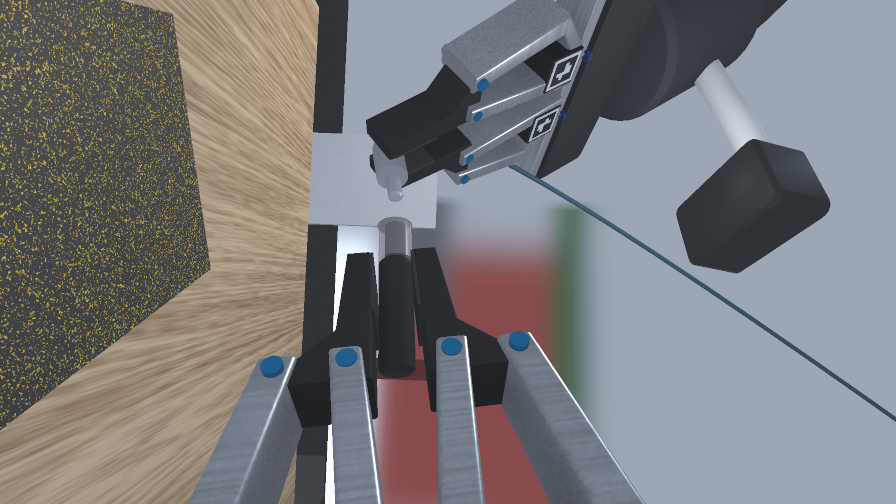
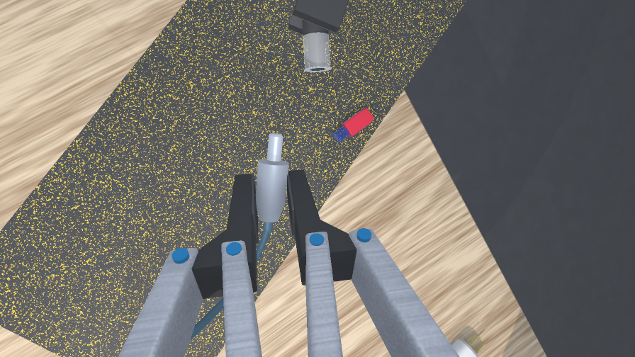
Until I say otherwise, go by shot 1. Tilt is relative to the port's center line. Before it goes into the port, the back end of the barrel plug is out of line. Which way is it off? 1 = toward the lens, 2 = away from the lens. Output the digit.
2

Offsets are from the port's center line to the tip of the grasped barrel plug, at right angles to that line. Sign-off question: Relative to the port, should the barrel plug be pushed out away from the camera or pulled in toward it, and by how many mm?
In toward the camera, 17.7 mm

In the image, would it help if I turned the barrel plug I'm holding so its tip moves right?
No

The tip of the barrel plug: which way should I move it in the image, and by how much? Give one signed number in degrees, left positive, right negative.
6.5°

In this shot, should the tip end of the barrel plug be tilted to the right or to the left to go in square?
It should be tilted to the left.
